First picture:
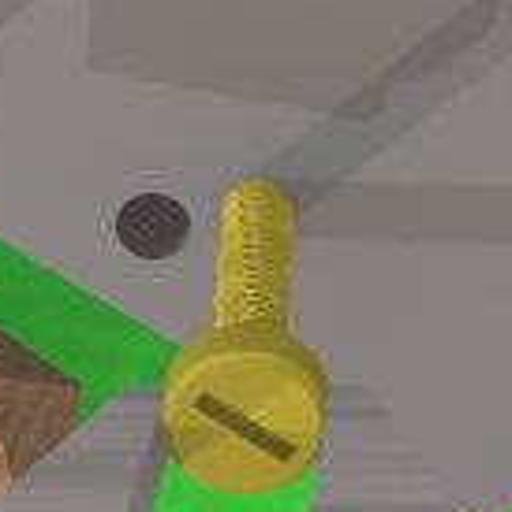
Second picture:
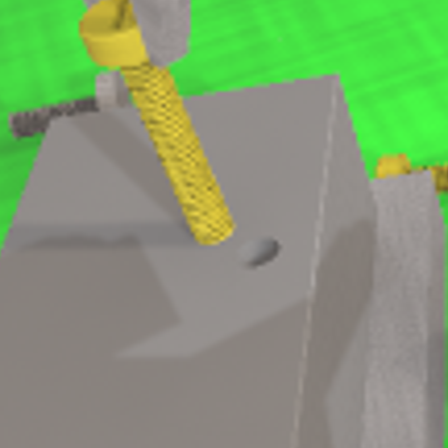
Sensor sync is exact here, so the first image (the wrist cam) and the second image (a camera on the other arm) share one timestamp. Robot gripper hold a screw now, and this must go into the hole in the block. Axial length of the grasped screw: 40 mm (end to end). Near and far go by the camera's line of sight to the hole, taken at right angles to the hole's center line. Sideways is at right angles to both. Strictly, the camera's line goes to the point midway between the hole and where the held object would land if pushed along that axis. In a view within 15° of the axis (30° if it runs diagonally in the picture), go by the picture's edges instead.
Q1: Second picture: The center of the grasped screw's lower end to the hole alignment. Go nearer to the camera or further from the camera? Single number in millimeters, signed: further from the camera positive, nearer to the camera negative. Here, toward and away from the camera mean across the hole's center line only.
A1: -8.0
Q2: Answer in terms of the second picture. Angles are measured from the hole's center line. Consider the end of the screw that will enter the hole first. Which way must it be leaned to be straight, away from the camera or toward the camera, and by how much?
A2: Toward the camera, 2.1°
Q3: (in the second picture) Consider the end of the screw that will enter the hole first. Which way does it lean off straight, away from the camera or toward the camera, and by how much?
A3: Away from the camera, 2.1°
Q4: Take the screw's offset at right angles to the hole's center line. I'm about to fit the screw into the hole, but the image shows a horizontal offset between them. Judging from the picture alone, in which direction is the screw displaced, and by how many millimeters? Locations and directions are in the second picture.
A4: Left, 4.6 mm.
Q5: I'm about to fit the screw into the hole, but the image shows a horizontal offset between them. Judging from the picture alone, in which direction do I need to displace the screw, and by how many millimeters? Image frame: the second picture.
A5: Right, 4.6 mm.
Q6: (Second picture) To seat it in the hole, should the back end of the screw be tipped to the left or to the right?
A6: right
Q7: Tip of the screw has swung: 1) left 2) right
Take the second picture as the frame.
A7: 2
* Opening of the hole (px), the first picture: (153, 226)
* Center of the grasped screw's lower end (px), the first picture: (257, 209)
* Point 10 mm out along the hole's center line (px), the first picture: (147, 278)
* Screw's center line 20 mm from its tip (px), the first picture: (252, 305)
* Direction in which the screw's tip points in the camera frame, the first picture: [-0.13, -0.43, 0.89]
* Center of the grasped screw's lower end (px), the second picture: (214, 232)
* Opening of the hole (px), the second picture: (257, 252)
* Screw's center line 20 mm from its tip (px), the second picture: (169, 127)
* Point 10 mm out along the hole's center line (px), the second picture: (238, 199)
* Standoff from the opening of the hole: 0.3 mm
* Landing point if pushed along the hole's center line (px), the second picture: (215, 233)
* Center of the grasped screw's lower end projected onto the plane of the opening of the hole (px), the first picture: (257, 207)
